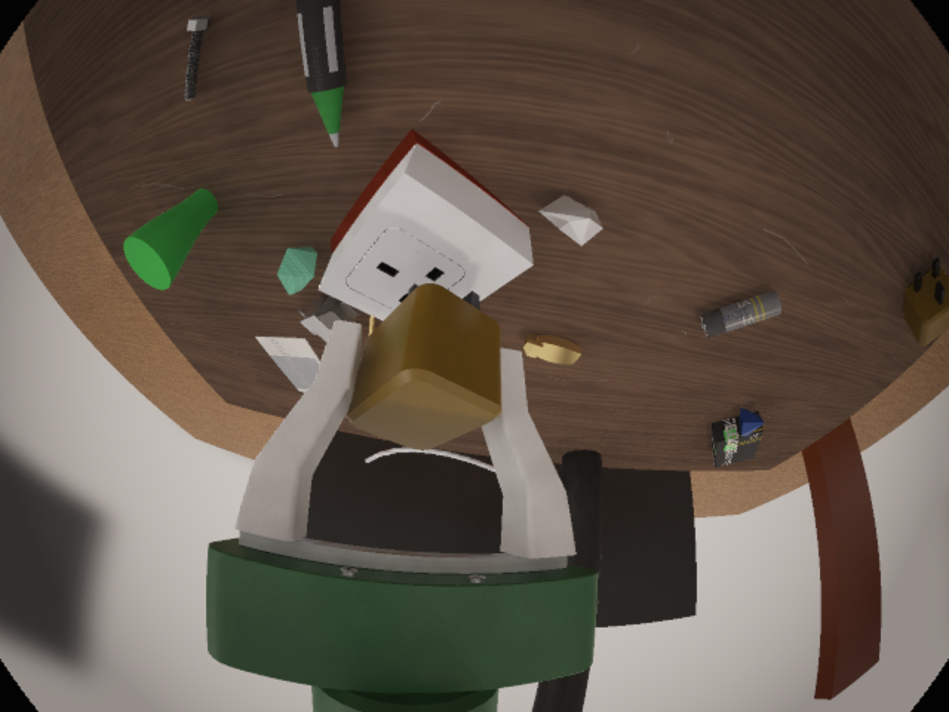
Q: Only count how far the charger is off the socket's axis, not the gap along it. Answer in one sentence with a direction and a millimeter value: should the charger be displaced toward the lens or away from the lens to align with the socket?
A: It should be displaced 3.9 mm away from the lens.

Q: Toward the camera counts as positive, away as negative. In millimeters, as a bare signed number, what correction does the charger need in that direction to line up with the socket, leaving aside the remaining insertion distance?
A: -3.9

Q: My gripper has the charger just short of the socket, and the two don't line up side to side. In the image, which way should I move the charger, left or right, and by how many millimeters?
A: Left, 15.2 mm

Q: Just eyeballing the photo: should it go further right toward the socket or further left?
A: It should go further left.

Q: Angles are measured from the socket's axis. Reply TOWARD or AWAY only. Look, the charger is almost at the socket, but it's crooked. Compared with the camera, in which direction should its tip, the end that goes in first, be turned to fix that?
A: TOWARD

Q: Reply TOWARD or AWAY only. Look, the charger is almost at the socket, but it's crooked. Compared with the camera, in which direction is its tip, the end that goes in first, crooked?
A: AWAY
